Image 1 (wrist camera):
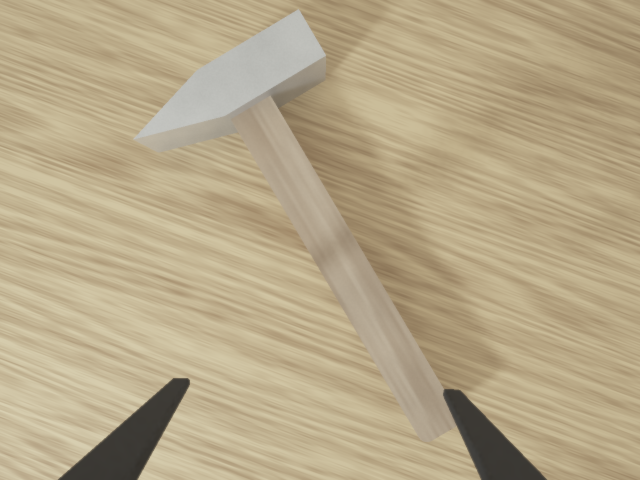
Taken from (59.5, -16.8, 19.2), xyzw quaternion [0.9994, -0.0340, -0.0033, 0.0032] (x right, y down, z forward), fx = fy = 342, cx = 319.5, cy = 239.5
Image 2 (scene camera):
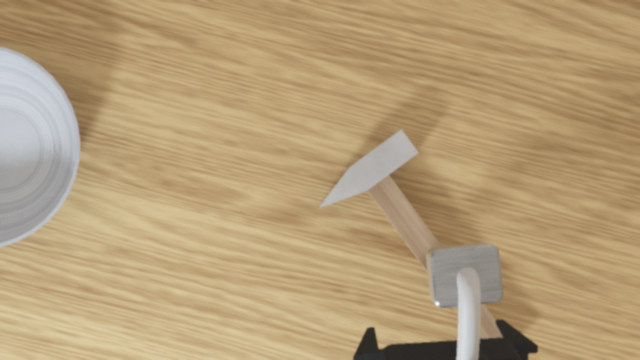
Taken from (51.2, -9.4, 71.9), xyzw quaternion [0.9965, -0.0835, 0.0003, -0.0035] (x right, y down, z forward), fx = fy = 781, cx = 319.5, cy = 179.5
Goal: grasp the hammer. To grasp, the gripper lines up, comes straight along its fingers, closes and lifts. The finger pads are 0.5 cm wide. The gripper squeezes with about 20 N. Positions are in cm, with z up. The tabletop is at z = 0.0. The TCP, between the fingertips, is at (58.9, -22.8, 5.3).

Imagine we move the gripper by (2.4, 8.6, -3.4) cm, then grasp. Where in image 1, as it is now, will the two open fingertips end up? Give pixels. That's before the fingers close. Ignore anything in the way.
(252, 179) and (456, 187)

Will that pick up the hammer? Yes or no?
No

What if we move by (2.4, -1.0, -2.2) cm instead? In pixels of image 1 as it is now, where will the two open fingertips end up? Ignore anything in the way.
(260, 380) and (479, 389)

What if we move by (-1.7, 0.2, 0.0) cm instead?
(148, 380) and (401, 391)
